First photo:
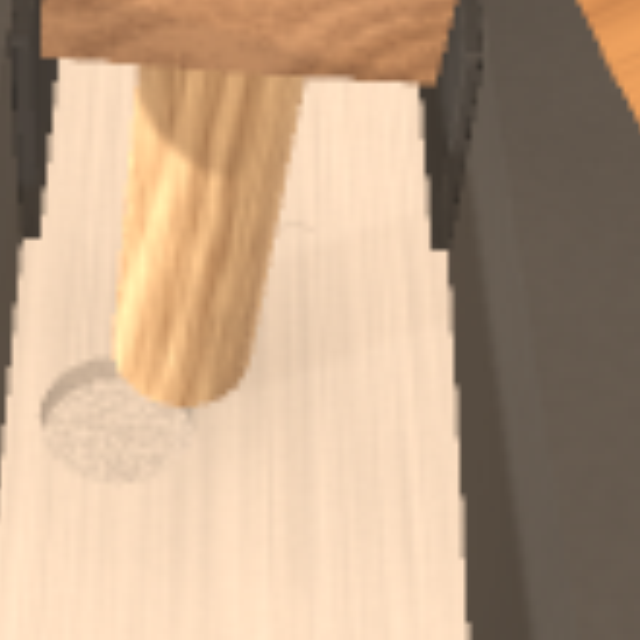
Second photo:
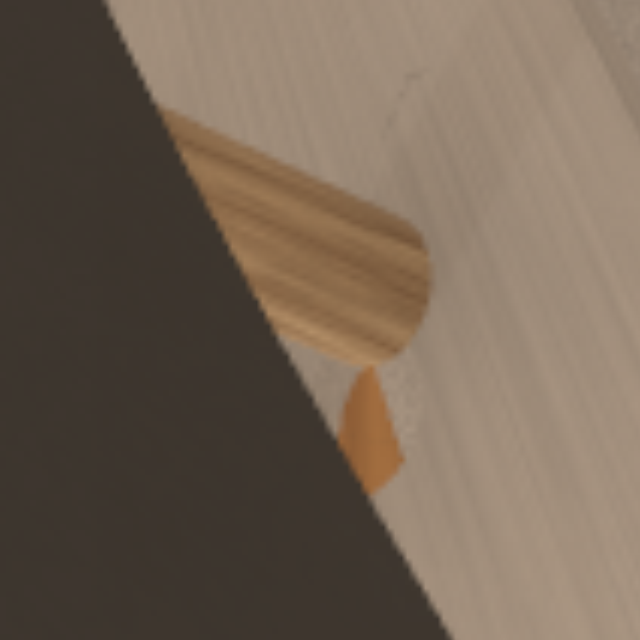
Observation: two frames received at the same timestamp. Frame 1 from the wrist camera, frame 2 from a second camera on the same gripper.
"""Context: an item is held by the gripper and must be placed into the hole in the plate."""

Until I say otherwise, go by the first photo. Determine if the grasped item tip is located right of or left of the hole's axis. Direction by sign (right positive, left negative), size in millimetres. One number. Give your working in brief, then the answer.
Tip at (181, 347), hole at (117, 419)
Gap along the axis ≈ 0.6 mm
Pushed straight in, it lands at (181, 351)
Its miss has a component of 62.3 px right
Scale that way ≈ 13.7 px/mm
Offset = 62.3 / 13.7 = 4.5 mm
So: 4.5

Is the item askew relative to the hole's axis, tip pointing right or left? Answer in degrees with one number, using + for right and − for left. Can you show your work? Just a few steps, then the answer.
Tip at (181, 347)
30 mm back along its center line: (216, 109)
If it were straight, that would be at (194, 80)
The difference has a component of 22.0 px right
At about 15.91 px/mm, that's 22.0 / 15.91 = 1.4 mm
Its back end leans asin(1.4 / 30) = 3° that way, so its tip points left
So: -3

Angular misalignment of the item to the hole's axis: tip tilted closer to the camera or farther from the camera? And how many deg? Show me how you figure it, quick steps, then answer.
If it were straight, the item would be seen about 35° from end-on
It's seen about 30° from end-on
Its back end leans 35 - 30 = 5° closer to the camera, so its tip points farther from the camera
So: farther, 5 deg

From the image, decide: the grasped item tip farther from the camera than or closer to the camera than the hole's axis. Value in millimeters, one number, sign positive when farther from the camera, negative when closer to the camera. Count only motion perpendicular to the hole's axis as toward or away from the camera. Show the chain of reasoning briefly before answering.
The first photo: tip at (181, 347), hole at (117, 419)
The second photo: tip at (372, 289), hole at (360, 409)
Let g be the gap along the axis, d the offset away from the first photo's camera, and s the offset to the right in the first photo
s ≈ 4.5 mm
In the first photo it looks 5.5 mm out along the axis: 0.54 g + 0.84 d - 0.02 s = 5.5
In the second photo it looks 1.5 mm out along the axis: 0.78 g + 0.47 d - 0.41 s = 1.5
Solving: g = 0.5 mm, d = 6.4 mm
So: 6.4
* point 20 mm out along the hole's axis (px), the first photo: (118, 256)
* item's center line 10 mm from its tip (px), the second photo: (263, 240)
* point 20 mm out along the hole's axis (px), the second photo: (115, 303)
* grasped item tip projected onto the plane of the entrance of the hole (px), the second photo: (379, 292)
